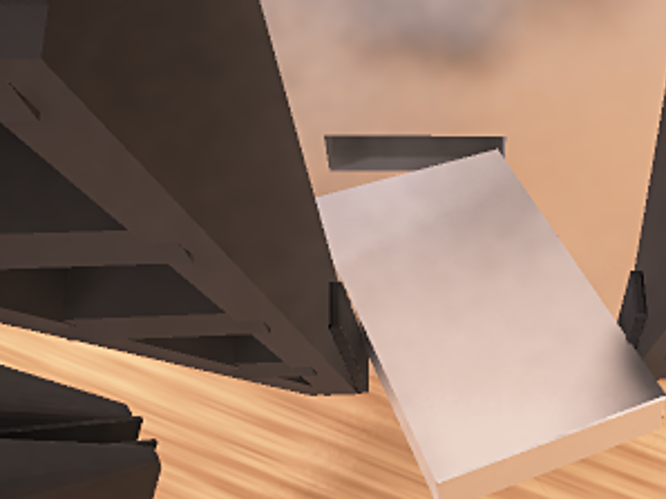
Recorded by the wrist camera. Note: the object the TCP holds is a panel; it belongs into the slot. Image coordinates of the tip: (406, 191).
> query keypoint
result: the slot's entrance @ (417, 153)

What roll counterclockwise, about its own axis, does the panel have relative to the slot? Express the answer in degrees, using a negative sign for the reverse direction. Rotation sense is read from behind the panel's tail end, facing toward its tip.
2
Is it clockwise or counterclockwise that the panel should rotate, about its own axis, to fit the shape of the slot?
Clockwise
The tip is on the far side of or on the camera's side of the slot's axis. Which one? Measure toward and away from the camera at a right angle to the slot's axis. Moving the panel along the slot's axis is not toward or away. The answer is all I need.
Camera's side
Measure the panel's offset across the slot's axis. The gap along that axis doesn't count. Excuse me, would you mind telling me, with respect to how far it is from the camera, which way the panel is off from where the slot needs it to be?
Too near the camera
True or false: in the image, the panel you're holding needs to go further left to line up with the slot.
False
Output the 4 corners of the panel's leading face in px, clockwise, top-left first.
(304, 199), (496, 148), (498, 184), (313, 235)
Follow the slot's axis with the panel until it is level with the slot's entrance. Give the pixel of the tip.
(408, 108)
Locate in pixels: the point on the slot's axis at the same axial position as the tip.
(415, 236)
